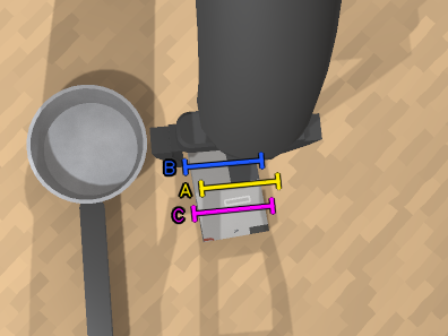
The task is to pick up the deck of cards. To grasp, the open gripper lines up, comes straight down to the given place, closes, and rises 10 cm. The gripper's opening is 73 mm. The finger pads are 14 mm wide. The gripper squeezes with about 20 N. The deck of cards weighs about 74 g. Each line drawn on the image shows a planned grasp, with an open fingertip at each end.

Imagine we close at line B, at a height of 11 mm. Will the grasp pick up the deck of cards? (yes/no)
yes
